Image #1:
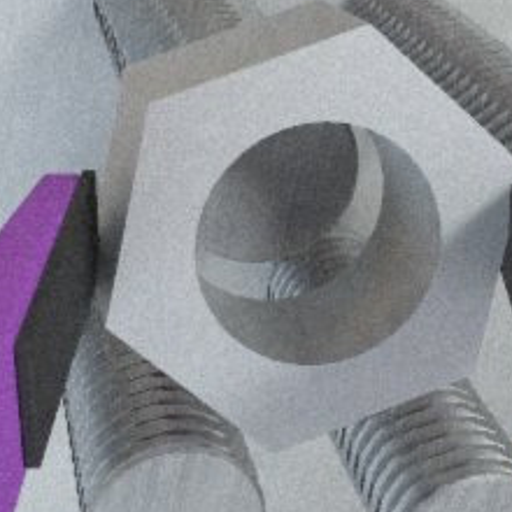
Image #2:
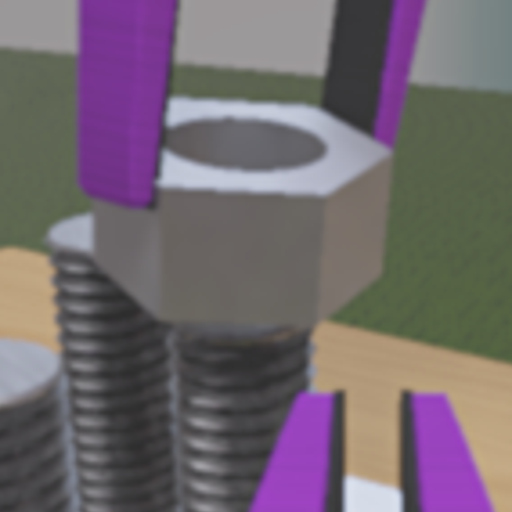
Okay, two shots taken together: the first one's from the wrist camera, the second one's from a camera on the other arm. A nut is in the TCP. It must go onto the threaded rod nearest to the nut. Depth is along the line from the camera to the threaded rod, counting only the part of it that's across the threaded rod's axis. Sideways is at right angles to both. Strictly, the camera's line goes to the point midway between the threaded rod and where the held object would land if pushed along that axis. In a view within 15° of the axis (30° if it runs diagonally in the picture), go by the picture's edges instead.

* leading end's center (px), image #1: (275, 193)
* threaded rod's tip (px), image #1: (264, 173)
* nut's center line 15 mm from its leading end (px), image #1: (307, 230)
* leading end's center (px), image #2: (238, 269)
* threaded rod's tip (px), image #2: (240, 308)
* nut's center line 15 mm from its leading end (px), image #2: (242, 177)
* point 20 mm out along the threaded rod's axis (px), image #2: (235, 183)
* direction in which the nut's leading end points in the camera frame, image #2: [-0.09, 0.86, 0.50]
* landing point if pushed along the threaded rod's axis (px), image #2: (240, 308)
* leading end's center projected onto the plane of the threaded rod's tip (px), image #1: (264, 173)
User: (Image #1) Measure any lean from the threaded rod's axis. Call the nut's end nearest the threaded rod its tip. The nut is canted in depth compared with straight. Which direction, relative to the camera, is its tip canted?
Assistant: Away from the camera
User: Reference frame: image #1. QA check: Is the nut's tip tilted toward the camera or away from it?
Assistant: The tip is tilted 6° away from the camera.
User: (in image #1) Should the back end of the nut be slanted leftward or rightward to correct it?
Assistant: It should be slanted leftward.
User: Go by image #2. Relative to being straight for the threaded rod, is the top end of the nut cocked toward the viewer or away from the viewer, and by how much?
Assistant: Toward the viewer, 5°
